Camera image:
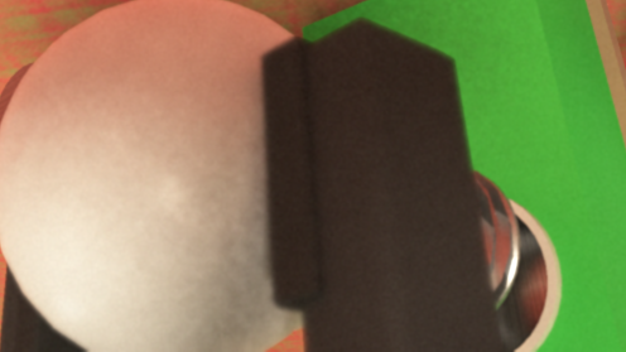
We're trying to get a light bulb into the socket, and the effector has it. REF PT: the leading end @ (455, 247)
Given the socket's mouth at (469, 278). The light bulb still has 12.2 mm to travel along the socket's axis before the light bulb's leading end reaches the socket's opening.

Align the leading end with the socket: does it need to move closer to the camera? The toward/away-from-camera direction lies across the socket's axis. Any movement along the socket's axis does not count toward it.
No
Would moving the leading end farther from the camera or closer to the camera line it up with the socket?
Farther
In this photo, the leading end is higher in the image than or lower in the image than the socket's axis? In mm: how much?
Higher, 4.1 mm
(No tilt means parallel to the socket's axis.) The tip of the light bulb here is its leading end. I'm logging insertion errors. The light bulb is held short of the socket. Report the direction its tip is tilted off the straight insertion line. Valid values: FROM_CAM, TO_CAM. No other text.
TO_CAM
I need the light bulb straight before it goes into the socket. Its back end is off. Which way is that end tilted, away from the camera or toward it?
Away from the camera.
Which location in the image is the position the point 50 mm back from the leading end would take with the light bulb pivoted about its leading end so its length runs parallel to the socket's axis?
(255, 182)
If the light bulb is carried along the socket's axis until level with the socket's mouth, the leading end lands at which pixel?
(490, 259)
